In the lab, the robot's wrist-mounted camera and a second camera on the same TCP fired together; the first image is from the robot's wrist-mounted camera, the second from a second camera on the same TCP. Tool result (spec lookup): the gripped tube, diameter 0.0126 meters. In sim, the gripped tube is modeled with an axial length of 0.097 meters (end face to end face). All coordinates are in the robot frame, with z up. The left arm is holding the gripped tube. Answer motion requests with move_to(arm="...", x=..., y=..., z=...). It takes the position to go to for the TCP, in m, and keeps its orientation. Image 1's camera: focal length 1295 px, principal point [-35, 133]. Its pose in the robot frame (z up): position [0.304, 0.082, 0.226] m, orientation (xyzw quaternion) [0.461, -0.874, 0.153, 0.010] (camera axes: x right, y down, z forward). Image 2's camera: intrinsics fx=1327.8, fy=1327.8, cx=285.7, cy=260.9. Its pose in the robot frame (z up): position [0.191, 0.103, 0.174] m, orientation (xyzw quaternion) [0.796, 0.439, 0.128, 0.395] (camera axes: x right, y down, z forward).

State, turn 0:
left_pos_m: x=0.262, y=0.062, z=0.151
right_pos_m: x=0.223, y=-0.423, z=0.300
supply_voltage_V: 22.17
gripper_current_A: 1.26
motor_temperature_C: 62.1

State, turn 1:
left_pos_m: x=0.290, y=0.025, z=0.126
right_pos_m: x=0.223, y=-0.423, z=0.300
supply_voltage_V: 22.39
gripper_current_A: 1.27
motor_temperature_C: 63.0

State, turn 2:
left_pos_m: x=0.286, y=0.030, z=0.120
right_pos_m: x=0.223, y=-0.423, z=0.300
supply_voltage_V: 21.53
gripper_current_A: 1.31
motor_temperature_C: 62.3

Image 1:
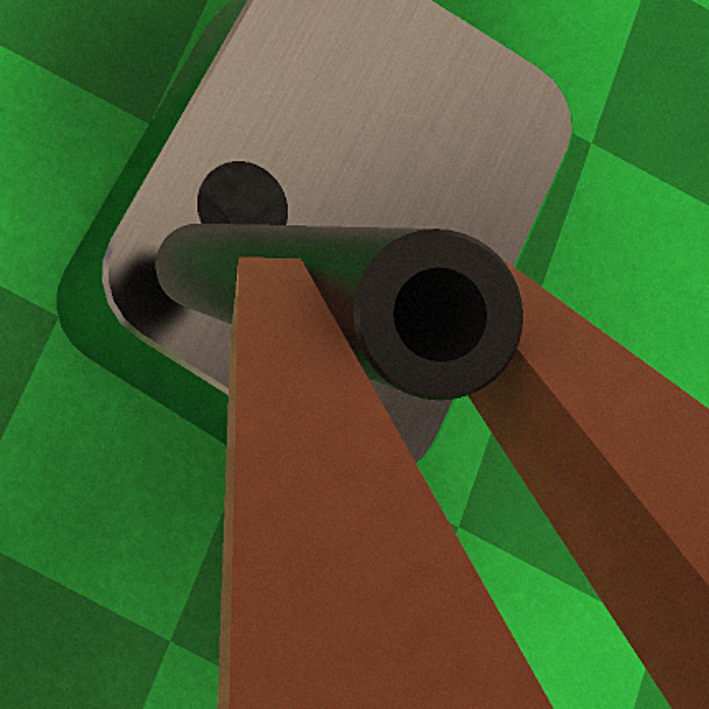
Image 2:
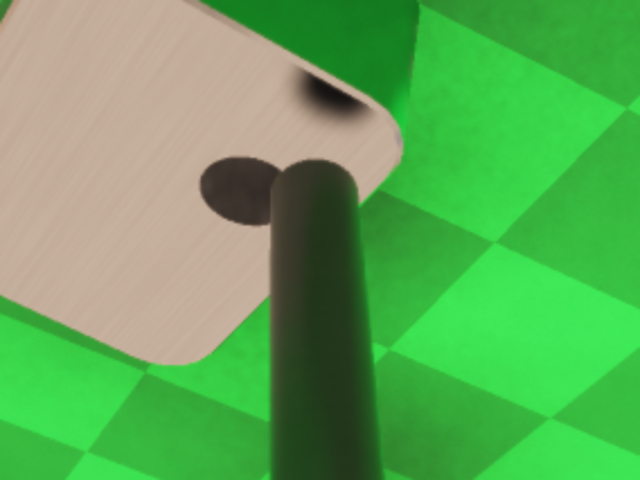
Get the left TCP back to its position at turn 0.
move_to(arm="left", x=0.262, y=0.062, z=0.151)
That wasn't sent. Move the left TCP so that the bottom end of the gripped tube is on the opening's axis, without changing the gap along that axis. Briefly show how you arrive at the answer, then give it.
Now at x=0.286, y=0.030, z=0.120
Move by x=0.003, y=-0.016, z=0.000
x: 0.286 + 0.003 = 0.289
y: 0.030 - 0.016 = 0.014
z: 0.120 + 0.000 = 0.120
Final answer: move_to(arm="left", x=0.289, y=0.014, z=0.120)
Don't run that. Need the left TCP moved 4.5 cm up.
move_to(arm="left", x=0.286, y=0.030, z=0.165)
